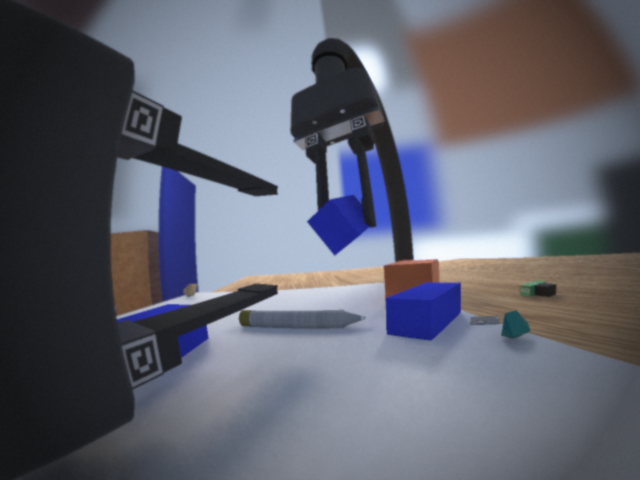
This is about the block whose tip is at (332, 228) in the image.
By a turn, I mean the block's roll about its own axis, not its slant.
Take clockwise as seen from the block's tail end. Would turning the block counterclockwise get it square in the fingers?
yes
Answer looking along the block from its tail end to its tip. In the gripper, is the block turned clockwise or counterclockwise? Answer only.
clockwise
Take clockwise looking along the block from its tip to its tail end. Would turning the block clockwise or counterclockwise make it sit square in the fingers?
clockwise
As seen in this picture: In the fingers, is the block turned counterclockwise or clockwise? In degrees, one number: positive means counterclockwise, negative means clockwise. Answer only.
+26
